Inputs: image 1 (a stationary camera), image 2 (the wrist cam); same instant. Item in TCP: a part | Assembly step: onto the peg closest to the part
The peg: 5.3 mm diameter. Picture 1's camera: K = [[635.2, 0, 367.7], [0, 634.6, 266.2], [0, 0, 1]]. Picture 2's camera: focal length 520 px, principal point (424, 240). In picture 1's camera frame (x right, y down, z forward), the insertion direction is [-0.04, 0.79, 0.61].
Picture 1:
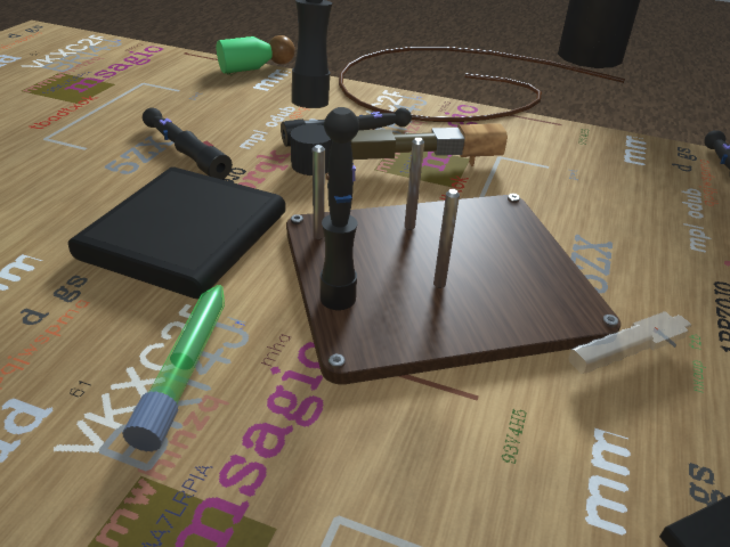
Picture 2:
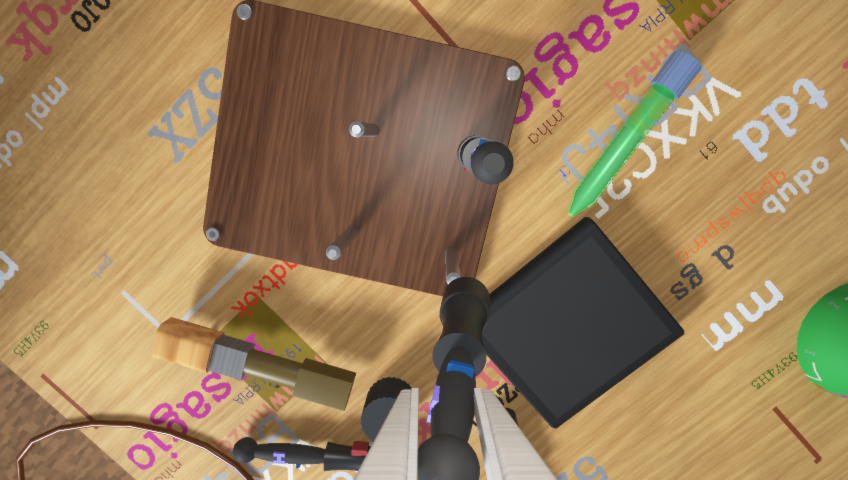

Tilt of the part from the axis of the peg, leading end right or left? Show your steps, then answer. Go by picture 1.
Leading end at (309, 102)
30 mm back along its center line: (313, 23)
If it were straight, that would be at (309, 26)
The difference has a component of 4.2 px right
At about 2.71 px/mm, that's 4.2 / 2.71 = 1.5 mm
Its back end leans asin(1.5 / 30) = 3° that way, so its leading end points left
So: left
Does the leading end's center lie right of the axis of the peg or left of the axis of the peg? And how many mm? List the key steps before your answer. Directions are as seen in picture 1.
Leading end at (309, 102), peg at (318, 146)
Gap along the axis ≈ 19.8 mm
Pushed straight on, it lands at (310, 147)
Its miss has a component of 8.0 px left
Scale that way ≈ 2.4 px/mm
Offset = 8.0 / 2.4 = 3.3 mm
So: left, 3.3 mm
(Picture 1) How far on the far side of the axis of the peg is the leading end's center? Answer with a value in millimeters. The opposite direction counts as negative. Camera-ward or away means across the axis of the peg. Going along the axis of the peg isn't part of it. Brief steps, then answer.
Picture 1: leading end at (309, 102), peg at (318, 146)
Picture 2: leading end at (466, 298), peg at (453, 280)
Let g be the gap along the axis, d the offset away from picture 1's camera, and s the offset to the right in picture 1
s ≈ -3.3 mm
In picture 1 it looks 17.0 mm out along the axis: 0.89 g + 0.46 d = 17.0
In picture 2 it looks 5.9 mm out along the axis: 0.27 g + 0.85 d - 0.45 s = 5.9
Solving: g = 19.6 mm, d = -1.0 mm
So: -1.0
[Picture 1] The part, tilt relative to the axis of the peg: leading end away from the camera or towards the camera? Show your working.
If it were straight, the part would be seen about 66° from end-on
It's seen about 73° from end-on
Its back end leans 73 - 66 = 7° away from the camera, so its leading end points towards the camera
So: towards
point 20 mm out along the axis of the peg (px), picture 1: (318, 101)
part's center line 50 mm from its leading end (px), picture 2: (456, 384)
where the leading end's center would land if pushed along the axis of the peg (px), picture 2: (463, 281)
